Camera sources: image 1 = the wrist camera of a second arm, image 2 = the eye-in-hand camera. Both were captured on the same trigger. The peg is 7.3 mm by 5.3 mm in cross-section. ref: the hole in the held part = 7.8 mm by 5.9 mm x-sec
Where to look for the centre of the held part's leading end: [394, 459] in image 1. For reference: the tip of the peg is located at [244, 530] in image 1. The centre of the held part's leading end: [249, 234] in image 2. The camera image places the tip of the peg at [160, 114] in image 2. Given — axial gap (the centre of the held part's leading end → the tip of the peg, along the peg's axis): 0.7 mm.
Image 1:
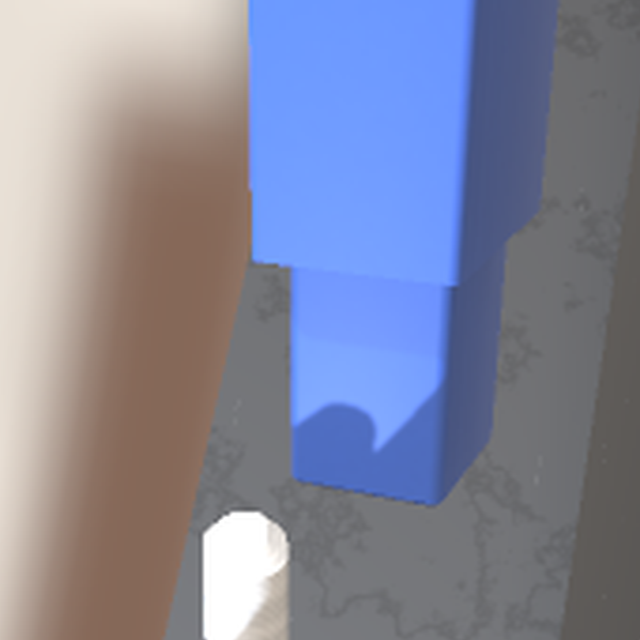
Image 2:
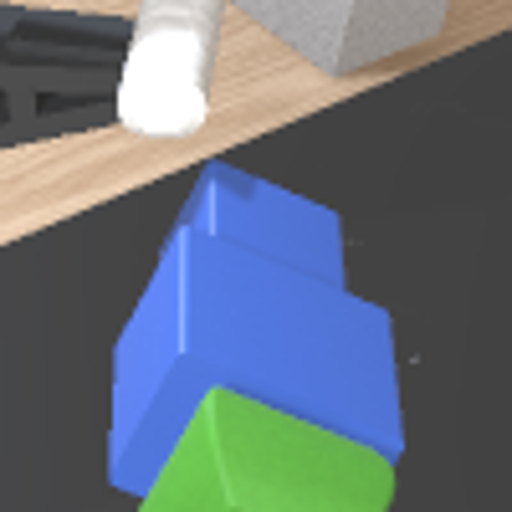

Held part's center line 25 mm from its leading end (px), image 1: [410, 62]
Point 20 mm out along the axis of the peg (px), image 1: [238, 217]
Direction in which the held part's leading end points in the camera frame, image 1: [0.01, 0.87, 0.50]
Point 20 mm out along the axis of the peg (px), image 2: [134, 239]
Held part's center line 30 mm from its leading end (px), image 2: [255, 441]
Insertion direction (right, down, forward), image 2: [0.08, -0.64, 0.77]
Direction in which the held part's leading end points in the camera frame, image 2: [0.00, -0.64, 0.77]
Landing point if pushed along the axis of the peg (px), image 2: [250, 230]
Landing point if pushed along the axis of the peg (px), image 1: [394, 468]

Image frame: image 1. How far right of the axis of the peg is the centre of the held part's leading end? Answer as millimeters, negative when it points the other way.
9.5

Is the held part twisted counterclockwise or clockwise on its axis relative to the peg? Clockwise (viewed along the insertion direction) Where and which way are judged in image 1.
Clockwise

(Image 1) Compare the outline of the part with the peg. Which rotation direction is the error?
Clockwise

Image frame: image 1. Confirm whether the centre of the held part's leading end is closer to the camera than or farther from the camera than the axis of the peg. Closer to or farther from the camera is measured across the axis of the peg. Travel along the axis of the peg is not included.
Farther

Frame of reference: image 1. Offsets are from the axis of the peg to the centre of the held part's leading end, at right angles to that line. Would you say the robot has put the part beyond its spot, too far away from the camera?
Yes

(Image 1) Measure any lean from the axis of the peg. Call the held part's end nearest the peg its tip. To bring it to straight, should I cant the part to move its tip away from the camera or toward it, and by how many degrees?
Tip away from the camera, 5°

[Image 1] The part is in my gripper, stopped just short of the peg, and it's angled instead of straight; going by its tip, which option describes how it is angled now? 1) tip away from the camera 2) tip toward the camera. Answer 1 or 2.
2
